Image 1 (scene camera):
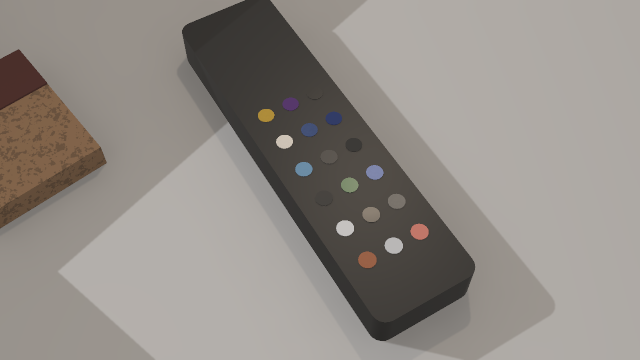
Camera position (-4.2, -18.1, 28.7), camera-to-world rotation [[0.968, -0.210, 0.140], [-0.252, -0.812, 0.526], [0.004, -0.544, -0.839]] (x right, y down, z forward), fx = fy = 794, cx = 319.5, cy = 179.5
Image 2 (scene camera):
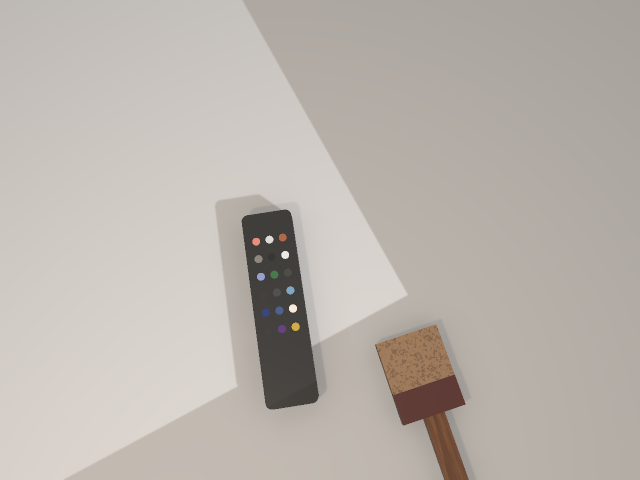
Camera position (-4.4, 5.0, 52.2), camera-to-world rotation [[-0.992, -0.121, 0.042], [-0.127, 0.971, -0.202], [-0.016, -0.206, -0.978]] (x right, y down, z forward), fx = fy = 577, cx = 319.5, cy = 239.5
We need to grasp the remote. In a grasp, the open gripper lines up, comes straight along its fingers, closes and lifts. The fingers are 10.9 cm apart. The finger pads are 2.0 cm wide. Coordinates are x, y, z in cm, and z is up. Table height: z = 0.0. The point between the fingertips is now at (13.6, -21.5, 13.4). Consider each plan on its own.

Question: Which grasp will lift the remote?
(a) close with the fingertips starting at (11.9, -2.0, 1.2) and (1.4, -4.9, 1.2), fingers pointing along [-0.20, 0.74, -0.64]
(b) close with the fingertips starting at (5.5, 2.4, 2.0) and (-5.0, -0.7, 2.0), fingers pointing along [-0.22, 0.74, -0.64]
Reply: (b)
